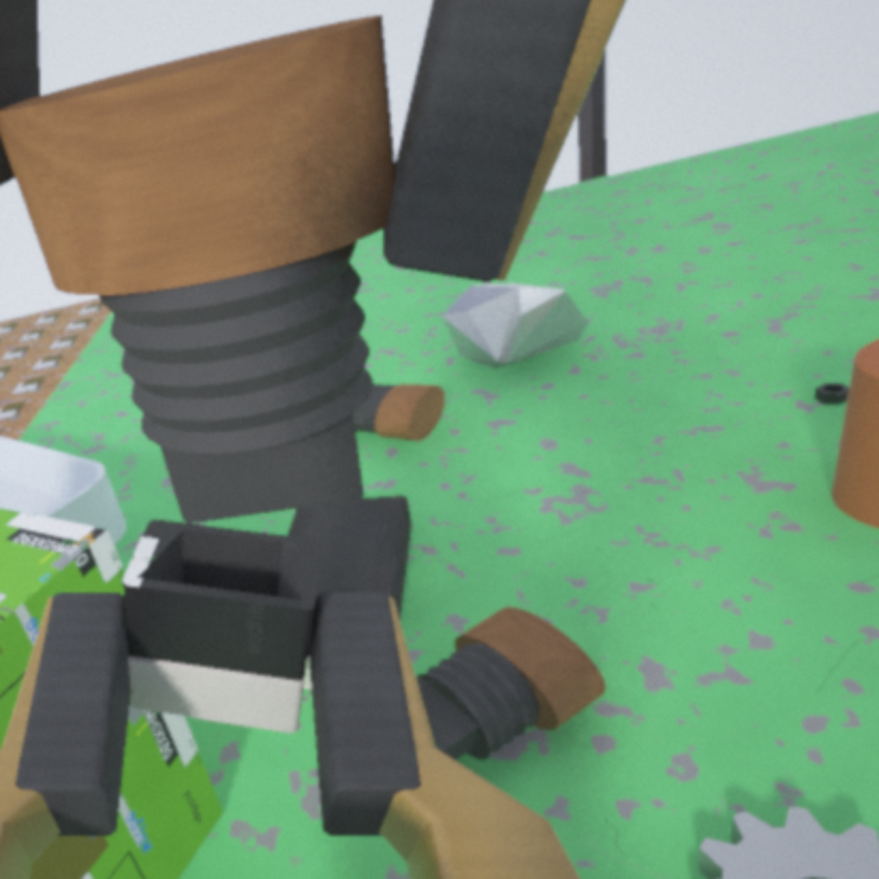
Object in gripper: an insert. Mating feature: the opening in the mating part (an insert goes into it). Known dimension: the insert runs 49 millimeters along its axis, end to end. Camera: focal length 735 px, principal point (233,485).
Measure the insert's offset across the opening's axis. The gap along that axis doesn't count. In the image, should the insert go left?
Yes
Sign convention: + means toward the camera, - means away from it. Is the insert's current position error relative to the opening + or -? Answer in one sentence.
The error is +.
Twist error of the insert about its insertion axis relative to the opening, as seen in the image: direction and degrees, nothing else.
counterclockwise 6°
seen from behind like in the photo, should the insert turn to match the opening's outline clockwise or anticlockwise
clockwise
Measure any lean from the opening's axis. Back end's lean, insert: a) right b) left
b
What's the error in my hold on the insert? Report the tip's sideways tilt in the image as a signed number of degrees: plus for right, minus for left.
14°
